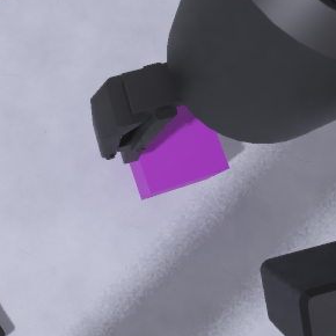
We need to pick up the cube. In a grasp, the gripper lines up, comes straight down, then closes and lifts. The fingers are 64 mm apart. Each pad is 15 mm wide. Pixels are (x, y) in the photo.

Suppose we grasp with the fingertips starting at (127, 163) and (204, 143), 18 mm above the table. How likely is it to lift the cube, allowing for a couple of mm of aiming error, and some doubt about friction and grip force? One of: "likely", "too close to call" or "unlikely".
likely
